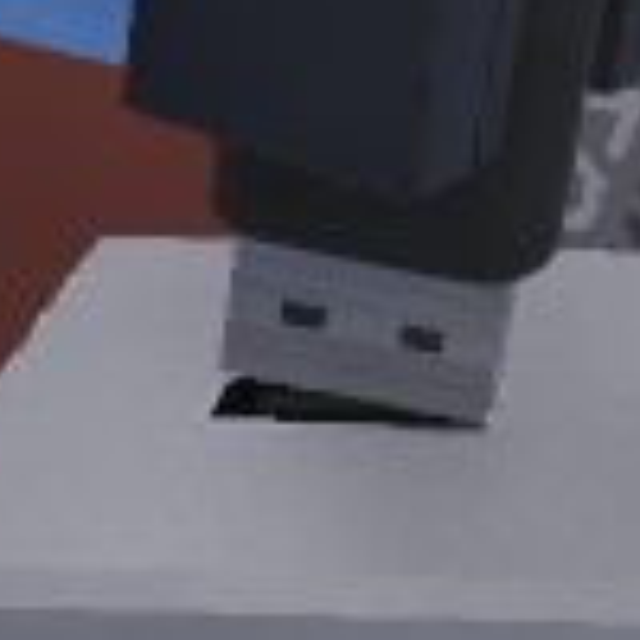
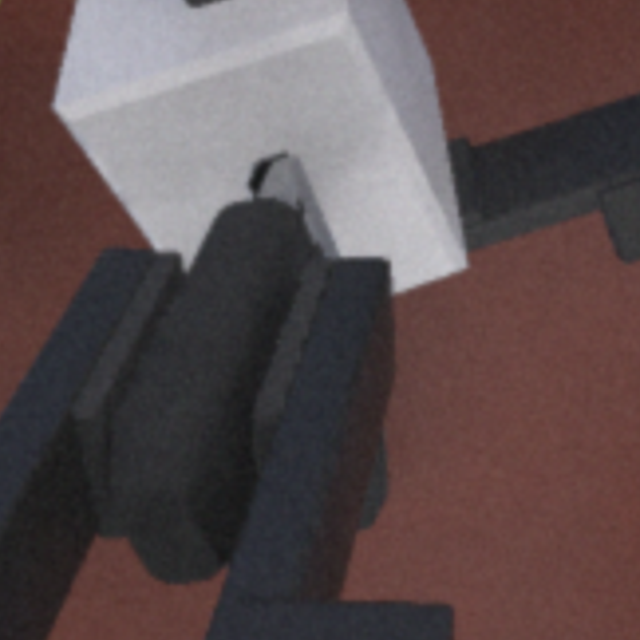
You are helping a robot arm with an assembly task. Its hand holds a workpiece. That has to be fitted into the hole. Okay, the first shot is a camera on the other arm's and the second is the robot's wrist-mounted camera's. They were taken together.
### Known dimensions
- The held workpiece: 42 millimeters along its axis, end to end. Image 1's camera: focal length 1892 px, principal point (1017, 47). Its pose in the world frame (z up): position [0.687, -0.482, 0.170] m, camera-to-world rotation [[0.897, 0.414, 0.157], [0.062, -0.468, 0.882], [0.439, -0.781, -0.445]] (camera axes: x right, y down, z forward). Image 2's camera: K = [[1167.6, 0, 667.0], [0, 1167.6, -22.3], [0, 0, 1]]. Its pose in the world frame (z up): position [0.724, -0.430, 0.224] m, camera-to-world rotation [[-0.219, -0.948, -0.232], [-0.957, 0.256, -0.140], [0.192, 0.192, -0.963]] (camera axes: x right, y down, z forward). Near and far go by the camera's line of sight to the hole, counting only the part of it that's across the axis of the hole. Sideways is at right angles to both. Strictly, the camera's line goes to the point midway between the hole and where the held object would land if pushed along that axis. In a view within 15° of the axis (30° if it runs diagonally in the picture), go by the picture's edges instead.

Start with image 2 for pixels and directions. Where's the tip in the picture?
(300, 208)
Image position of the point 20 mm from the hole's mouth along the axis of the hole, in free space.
(289, 346)
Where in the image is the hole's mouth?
(287, 206)
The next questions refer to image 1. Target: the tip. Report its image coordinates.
(365, 381)
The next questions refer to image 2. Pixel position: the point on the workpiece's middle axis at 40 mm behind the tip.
(174, 516)
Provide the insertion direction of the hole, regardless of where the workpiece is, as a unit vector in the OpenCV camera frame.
[-0.27, -0.55, 0.79]
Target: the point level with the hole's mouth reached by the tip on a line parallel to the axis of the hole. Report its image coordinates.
(300, 192)
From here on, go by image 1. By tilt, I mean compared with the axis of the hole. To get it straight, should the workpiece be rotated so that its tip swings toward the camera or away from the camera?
Away from the camera
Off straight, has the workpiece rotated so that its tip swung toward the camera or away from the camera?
Toward the camera
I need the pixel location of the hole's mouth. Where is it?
(358, 392)
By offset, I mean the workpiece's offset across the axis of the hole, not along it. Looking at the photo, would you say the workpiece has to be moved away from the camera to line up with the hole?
Yes
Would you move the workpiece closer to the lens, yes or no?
No
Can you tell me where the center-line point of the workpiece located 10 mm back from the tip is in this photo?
(390, 212)
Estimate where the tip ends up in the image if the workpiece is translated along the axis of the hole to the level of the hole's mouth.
(370, 417)
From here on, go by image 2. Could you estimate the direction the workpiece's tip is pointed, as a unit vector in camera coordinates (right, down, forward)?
[-0.02, -0.45, 0.89]
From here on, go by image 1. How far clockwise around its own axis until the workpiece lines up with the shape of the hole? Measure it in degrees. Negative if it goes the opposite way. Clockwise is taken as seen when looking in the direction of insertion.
-1
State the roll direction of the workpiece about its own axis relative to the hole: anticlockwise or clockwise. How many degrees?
Clockwise, 1°
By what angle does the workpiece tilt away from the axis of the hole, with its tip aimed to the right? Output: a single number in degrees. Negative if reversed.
-15
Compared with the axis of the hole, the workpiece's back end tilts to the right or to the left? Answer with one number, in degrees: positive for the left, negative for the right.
-15
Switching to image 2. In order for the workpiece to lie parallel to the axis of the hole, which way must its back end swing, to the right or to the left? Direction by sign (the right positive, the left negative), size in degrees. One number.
15
